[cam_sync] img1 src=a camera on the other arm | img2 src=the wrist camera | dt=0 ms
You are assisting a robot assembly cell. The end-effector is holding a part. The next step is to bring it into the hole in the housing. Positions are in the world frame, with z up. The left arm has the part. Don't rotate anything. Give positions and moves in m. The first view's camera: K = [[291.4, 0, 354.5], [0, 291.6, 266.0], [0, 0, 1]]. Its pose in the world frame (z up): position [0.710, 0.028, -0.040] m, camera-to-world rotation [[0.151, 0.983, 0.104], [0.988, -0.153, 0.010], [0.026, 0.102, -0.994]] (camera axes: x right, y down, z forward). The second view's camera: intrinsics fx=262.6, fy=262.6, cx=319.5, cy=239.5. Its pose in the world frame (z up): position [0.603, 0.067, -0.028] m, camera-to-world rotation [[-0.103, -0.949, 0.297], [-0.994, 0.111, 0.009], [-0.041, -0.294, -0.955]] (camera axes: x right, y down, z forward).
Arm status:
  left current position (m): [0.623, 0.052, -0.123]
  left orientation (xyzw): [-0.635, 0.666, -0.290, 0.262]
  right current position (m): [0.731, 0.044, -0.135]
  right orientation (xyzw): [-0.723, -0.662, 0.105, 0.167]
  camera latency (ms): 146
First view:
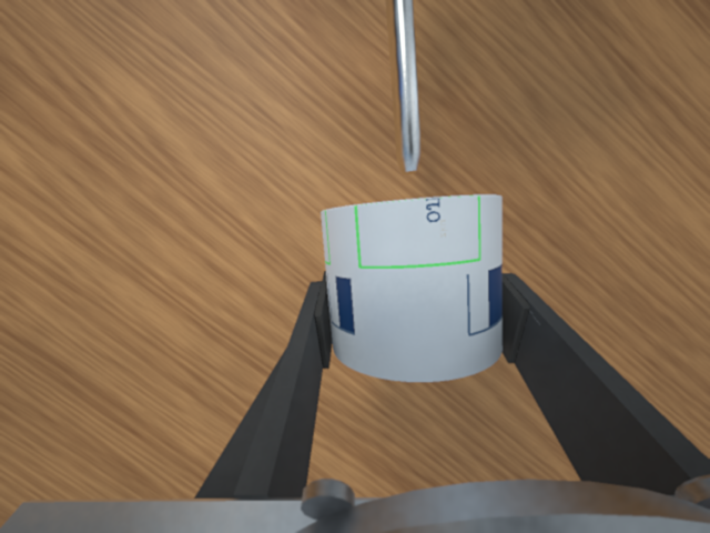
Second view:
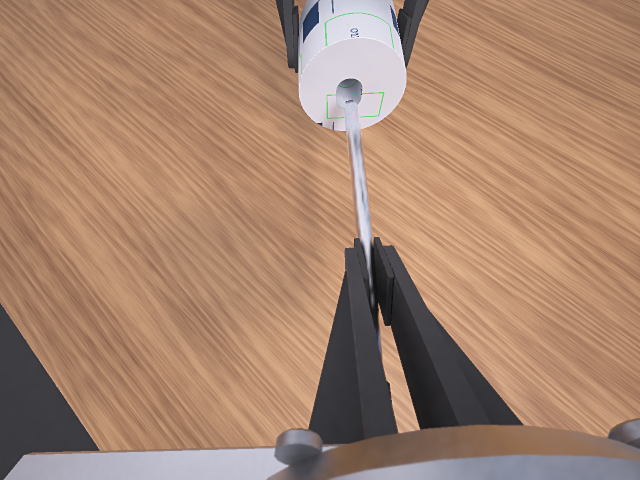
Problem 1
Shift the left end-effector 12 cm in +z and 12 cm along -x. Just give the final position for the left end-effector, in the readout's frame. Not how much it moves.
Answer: [0.503, 0.052, -0.003]
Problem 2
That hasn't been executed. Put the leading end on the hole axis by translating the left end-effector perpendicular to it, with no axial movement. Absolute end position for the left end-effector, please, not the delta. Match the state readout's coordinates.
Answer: [0.623, 0.052, -0.125]
